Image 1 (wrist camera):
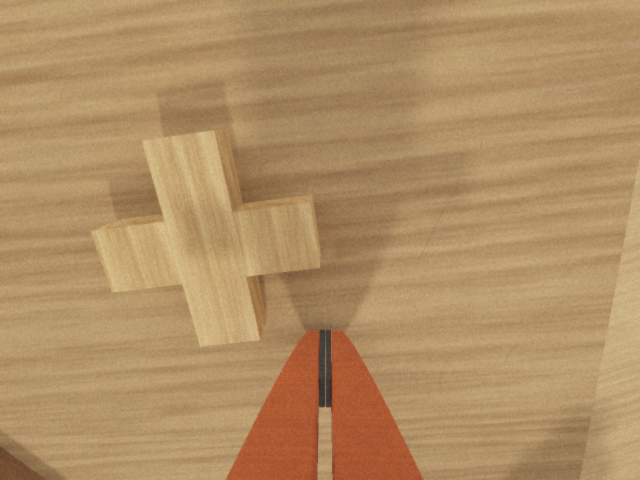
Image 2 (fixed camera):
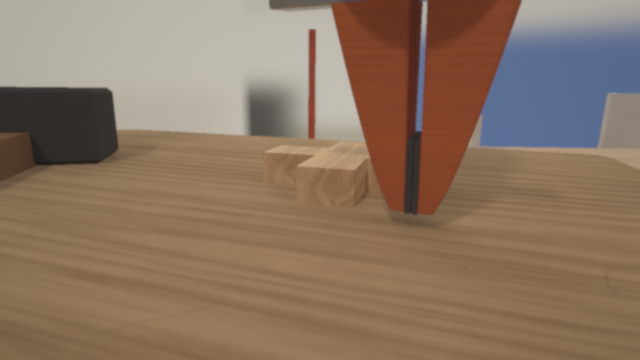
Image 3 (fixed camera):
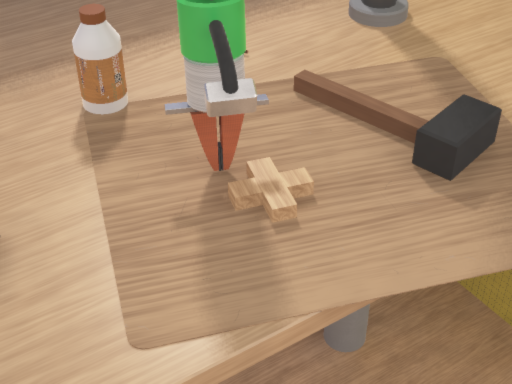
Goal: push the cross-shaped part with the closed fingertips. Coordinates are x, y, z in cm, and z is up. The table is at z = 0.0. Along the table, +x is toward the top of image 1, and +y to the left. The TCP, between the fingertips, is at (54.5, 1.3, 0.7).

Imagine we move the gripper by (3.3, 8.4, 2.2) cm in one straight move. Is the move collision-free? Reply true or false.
false
